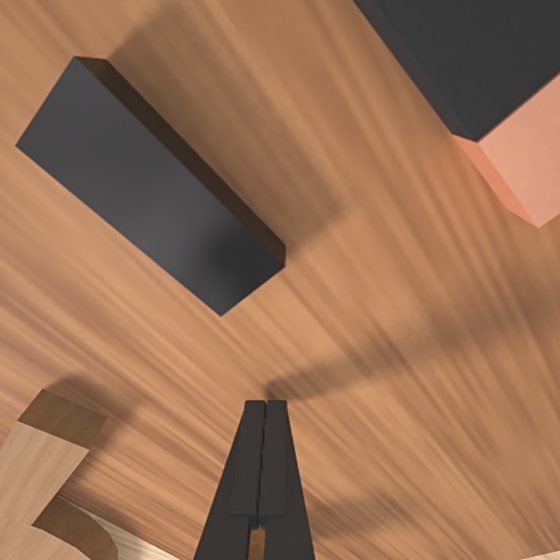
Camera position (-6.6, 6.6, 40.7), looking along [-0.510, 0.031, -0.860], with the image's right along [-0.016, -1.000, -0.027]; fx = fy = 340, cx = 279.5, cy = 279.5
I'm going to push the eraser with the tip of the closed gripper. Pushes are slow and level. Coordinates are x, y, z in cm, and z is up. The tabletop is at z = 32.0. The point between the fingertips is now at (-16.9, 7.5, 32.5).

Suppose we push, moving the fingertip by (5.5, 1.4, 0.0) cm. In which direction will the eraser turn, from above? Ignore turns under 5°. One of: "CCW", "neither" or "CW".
neither

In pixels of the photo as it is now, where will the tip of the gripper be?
(209, 277)
